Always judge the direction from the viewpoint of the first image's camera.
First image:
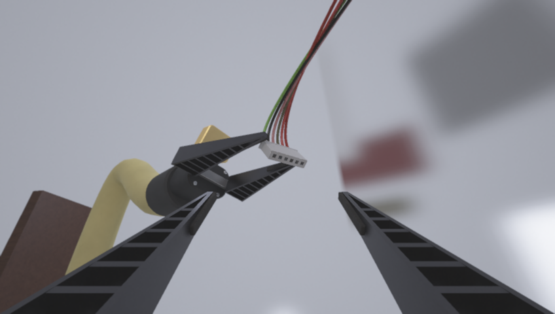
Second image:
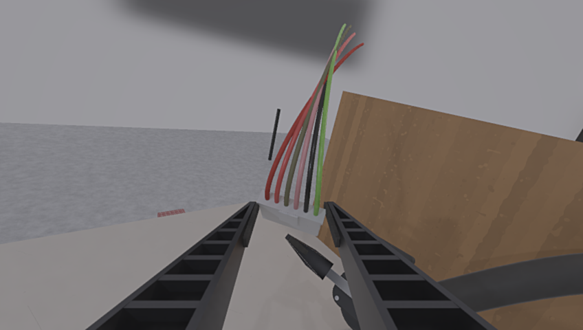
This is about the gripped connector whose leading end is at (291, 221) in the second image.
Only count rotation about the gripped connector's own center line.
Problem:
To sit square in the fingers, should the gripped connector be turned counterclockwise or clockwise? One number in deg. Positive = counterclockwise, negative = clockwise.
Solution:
-19

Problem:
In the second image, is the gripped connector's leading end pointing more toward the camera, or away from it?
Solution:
away
